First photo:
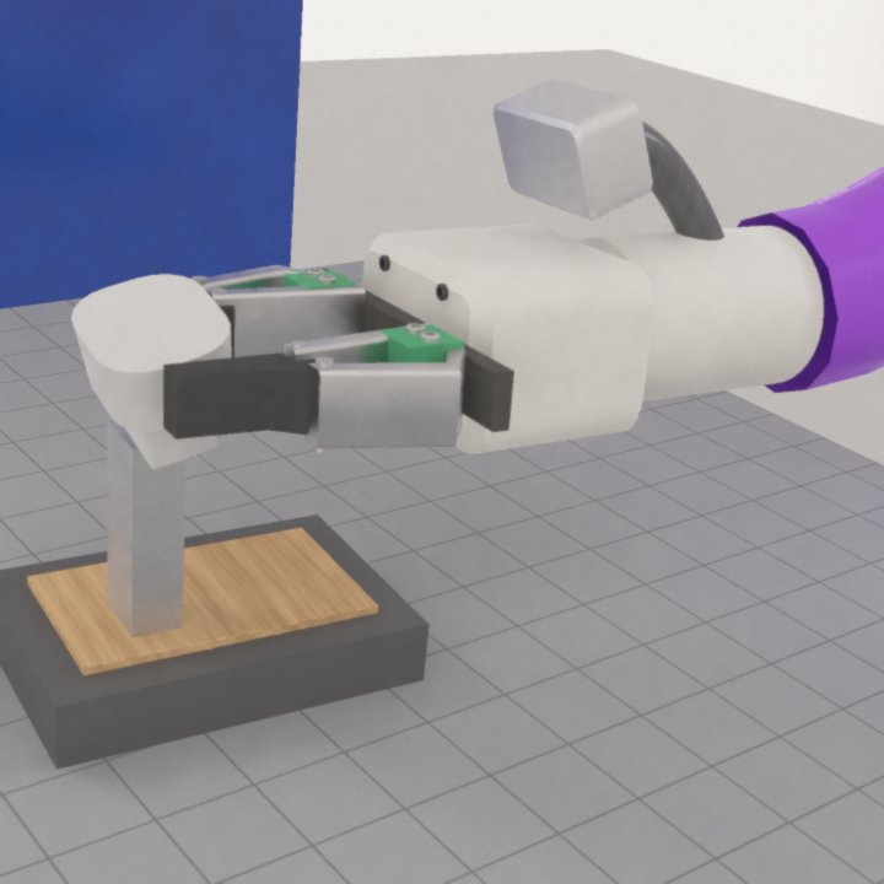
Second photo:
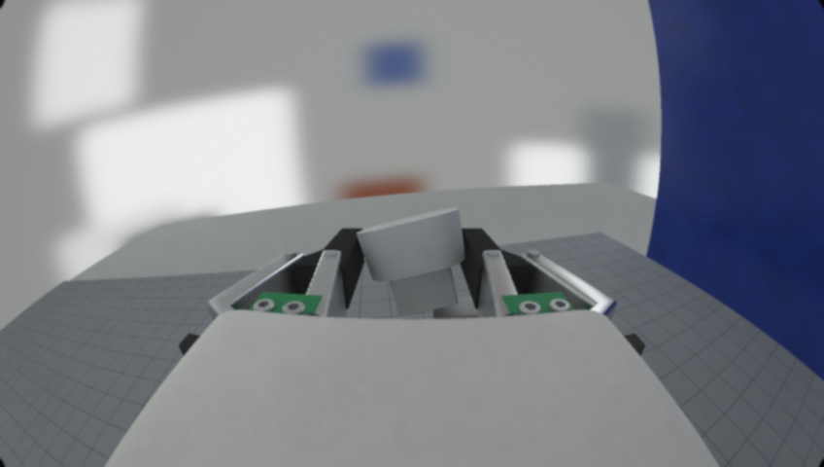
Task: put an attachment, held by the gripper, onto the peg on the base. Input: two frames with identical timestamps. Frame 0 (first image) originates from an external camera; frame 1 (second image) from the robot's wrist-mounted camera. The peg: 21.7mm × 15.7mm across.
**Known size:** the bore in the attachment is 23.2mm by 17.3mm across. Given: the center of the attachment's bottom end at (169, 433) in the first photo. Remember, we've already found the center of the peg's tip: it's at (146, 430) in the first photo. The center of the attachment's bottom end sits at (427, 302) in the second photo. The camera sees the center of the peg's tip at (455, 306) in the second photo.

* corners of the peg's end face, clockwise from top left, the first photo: (107, 420), (159, 413), (186, 442), (132, 449)
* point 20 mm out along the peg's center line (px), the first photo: (146, 365)
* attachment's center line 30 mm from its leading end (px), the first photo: (154, 345)
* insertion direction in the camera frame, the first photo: [-0.09, 0.91, 0.40]
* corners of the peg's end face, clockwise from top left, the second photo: (431, 298), (475, 295), (482, 313), (433, 317)
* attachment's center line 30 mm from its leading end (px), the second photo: (412, 237)
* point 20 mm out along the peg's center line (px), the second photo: (456, 267)
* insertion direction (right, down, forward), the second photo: [0.06, 0.94, 0.33]
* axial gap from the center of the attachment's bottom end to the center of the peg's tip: 4.3 mm
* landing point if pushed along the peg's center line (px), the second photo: (428, 310)
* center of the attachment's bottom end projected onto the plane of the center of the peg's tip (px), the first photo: (169, 447)
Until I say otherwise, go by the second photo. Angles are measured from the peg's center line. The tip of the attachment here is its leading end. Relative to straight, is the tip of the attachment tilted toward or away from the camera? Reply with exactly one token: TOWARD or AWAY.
TOWARD
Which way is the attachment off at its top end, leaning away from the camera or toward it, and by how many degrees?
Away from the camera, 12°
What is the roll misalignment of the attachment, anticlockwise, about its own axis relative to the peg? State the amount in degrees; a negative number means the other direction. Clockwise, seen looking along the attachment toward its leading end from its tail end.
0
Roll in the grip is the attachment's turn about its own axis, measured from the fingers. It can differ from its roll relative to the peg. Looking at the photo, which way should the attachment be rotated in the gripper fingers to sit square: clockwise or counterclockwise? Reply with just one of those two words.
counterclockwise
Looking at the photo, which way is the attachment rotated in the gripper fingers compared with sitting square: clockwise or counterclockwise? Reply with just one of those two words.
clockwise
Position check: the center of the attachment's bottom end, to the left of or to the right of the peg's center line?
left
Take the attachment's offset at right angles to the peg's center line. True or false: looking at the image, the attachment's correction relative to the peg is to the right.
True
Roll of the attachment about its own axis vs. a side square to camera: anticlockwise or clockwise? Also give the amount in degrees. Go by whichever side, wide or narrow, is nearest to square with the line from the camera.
clockwise, 4 deg
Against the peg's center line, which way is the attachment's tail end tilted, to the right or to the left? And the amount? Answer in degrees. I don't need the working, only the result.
left, 11 deg
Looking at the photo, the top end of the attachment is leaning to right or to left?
left
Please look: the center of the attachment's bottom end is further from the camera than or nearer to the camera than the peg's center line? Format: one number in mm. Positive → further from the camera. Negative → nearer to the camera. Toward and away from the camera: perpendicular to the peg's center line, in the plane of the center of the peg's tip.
-3.0
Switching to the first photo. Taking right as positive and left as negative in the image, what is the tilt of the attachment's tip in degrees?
8°
